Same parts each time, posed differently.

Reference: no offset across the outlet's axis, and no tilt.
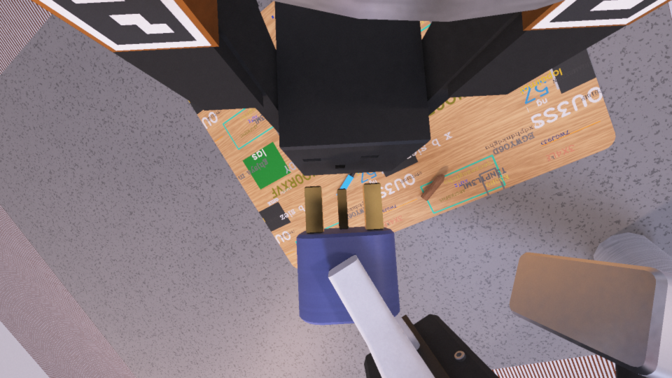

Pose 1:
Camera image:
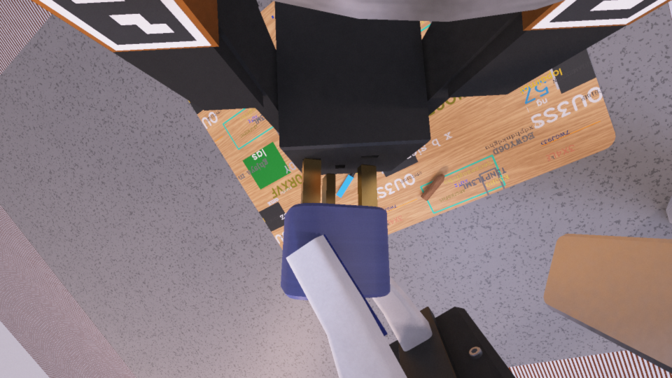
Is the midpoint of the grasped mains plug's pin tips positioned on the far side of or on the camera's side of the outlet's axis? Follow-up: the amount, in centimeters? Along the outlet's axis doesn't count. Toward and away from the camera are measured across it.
Camera's side, 0.03 cm
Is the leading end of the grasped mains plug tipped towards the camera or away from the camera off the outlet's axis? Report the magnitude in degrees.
Away, 8.8°
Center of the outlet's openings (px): (340, 163)
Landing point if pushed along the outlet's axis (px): (333, 163)

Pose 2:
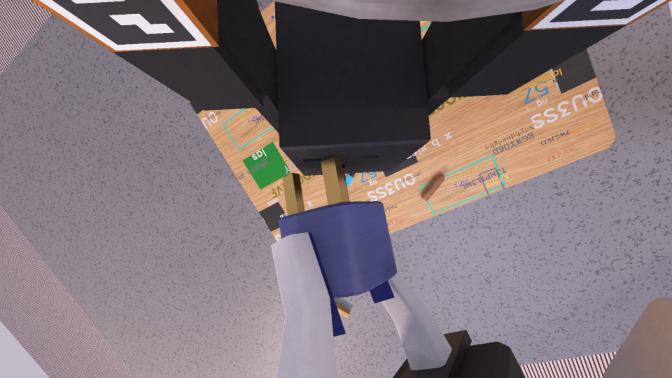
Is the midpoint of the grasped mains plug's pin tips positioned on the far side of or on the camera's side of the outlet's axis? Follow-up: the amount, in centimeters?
Far side, 0.16 cm
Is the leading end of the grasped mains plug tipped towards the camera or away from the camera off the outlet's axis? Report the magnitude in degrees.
Away, 4.3°
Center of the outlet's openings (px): (340, 163)
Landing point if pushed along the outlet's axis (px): (324, 165)

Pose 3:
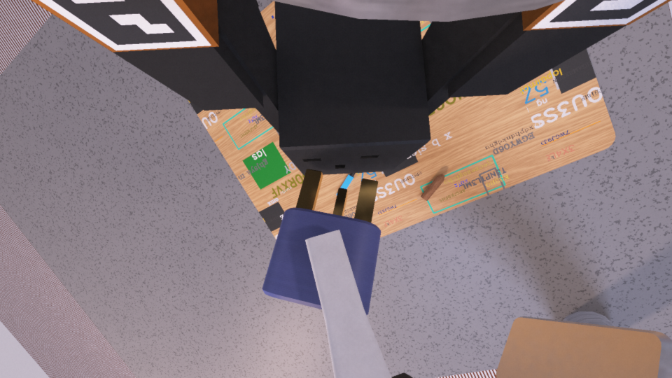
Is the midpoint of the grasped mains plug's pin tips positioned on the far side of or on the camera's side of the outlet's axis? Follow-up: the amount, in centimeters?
Far side, 0.30 cm
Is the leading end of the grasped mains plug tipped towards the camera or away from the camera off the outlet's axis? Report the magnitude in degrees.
Away, 14.8°
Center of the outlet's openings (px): (340, 163)
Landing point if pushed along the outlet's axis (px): (341, 164)

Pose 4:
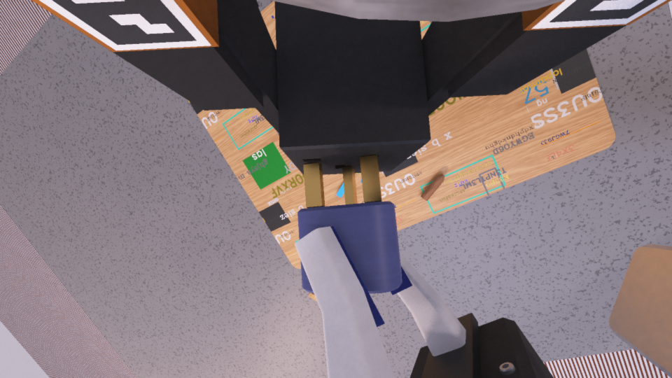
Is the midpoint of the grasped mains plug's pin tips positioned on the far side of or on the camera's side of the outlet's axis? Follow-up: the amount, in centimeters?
Camera's side, 0.06 cm
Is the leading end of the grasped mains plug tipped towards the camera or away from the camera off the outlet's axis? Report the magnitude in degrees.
Away, 0.3°
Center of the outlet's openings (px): (340, 163)
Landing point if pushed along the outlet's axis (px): (344, 162)

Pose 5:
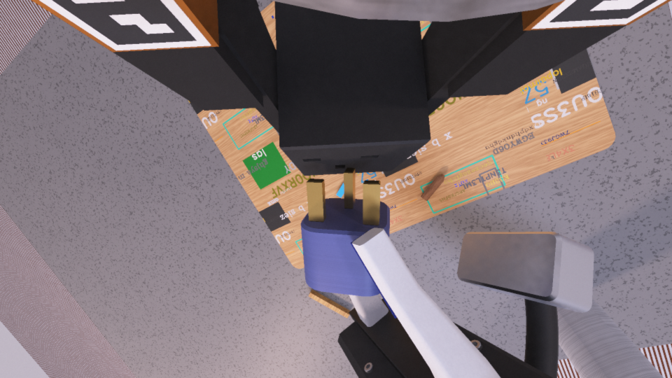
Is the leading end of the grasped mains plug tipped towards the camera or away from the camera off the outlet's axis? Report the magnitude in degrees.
Towards, 24.1°
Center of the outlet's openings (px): (340, 163)
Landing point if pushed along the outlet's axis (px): (346, 163)
